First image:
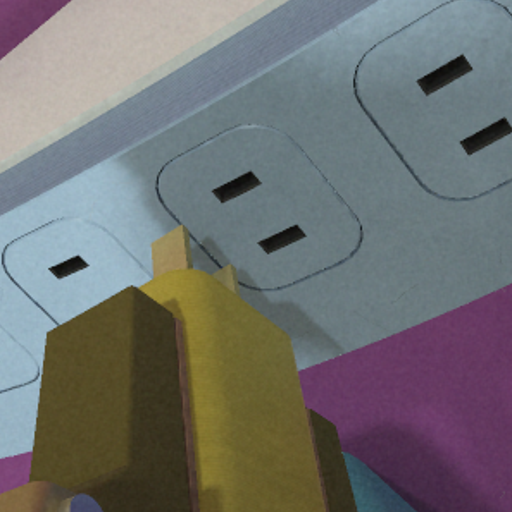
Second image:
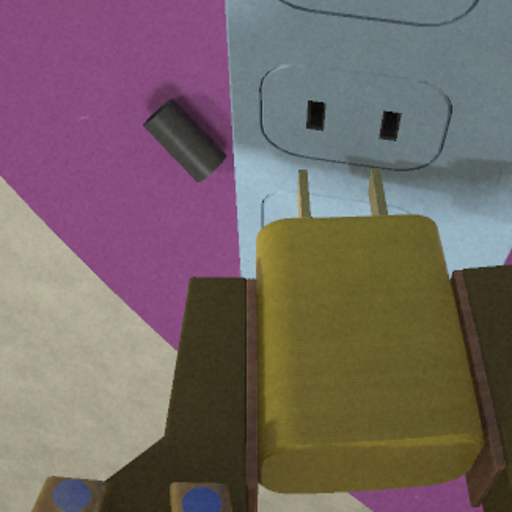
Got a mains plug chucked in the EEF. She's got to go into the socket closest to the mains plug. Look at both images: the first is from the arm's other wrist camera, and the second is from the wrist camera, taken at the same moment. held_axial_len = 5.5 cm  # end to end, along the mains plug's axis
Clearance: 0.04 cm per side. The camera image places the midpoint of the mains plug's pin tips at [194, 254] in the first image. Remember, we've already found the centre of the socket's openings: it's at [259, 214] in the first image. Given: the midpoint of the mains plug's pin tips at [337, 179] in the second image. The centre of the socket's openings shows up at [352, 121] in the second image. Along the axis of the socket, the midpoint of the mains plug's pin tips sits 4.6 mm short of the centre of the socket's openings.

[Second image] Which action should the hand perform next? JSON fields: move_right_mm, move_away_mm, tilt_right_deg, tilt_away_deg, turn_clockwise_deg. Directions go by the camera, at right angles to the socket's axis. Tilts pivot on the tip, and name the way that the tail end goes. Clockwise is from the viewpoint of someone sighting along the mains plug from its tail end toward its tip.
{"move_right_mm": 0.8, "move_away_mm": -11.5, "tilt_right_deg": -12, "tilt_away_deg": 11, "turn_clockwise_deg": 0}
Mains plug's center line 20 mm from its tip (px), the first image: [205, 351]
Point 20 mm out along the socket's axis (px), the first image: [241, 301]
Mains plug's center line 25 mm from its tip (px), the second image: [351, 293]
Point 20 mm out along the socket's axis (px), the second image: [335, 220]
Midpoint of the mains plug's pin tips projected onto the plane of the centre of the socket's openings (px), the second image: [341, 159]
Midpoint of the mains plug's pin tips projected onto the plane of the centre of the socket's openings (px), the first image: [199, 236]
